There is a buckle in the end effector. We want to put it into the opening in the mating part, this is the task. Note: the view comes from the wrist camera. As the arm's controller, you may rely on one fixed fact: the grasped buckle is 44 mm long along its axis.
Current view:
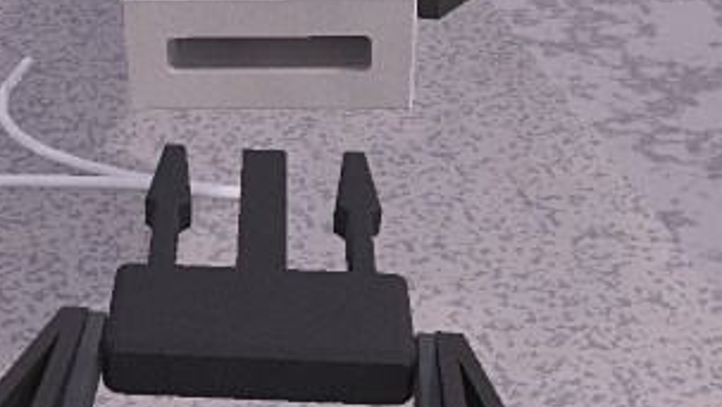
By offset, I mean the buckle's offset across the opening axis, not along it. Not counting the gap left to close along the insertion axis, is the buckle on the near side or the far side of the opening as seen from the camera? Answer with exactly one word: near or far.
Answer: far

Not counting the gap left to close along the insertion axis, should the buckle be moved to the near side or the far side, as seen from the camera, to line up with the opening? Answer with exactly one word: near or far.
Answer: near

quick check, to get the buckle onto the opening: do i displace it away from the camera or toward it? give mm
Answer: toward the camera, 3.9 mm

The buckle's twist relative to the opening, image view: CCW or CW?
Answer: CW

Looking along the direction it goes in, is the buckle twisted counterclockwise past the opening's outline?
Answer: No.

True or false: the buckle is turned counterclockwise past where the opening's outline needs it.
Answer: False

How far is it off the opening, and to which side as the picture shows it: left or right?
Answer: 1.0 mm to the right

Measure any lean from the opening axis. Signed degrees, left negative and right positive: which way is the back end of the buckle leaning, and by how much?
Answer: +2°

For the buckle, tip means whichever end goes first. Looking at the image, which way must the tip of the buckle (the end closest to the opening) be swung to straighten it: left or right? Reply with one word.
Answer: right

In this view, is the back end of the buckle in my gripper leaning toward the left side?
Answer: No

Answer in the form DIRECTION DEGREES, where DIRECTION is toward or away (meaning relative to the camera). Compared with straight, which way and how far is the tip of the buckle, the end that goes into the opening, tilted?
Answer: toward 3

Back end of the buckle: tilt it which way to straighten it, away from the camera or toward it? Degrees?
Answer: Toward the camera, 3°
